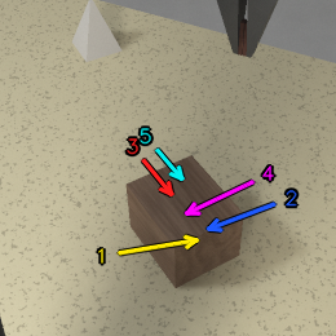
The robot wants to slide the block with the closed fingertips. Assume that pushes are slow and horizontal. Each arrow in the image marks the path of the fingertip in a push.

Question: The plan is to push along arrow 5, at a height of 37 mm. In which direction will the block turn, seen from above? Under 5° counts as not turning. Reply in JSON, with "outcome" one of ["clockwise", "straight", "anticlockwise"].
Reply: {"outcome": "clockwise"}
